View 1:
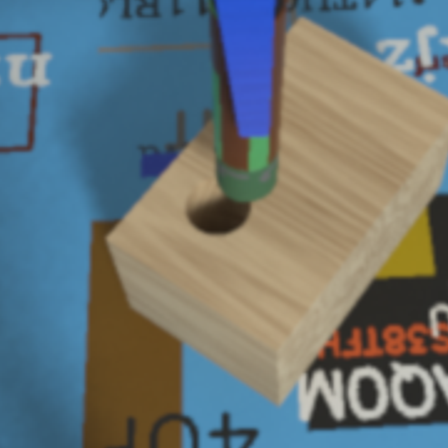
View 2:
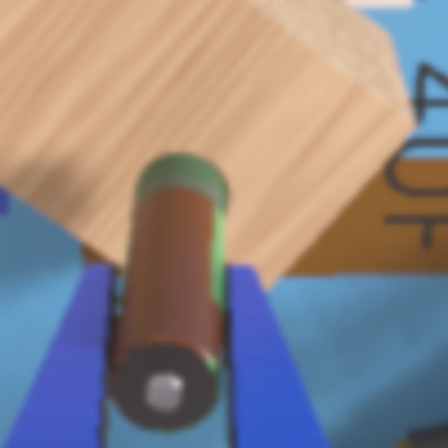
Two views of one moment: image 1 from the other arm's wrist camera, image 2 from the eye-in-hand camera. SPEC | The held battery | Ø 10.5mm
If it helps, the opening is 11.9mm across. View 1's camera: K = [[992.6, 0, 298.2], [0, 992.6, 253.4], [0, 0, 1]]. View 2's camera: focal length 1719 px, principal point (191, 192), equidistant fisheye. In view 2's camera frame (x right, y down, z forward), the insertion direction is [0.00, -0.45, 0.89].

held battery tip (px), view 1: (246, 176)
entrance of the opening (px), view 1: (218, 206)
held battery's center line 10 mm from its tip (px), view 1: (247, 143)
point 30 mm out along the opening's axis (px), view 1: (205, 109)
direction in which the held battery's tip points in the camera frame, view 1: [-0.05, 0.46, 0.88]
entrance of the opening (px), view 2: (181, 197)
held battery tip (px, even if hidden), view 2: (179, 192)
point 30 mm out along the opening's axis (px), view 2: (180, 325)
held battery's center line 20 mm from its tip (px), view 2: (173, 270)
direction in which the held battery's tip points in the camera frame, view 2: [0.02, -0.41, 0.91]
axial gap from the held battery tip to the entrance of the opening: 9.6 mm
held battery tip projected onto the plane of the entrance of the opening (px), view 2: (180, 156)
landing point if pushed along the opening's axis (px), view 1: (248, 204)
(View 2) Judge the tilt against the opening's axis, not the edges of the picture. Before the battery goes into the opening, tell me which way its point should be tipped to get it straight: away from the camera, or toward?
Toward
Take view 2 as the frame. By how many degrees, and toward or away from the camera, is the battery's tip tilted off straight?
3 degrees, away from the camera.
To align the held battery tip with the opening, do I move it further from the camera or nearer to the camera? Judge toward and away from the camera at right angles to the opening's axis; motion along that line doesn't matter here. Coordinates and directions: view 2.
further
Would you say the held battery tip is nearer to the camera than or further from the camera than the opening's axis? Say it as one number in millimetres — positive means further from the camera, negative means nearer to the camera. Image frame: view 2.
-5.5
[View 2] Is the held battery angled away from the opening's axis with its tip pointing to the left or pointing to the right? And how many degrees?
1 deg right
